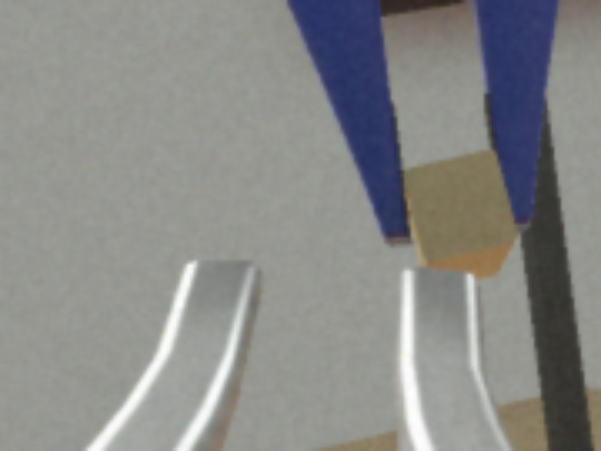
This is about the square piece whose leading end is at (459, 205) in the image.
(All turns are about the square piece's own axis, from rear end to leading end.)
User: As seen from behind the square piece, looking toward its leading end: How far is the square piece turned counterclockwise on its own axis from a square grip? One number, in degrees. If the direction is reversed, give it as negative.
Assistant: -7
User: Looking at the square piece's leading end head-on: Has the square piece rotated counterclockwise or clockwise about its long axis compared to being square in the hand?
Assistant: Counterclockwise
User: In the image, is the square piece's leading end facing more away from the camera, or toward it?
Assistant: Toward
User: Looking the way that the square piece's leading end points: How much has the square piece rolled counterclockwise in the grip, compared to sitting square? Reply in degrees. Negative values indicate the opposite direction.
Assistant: -7
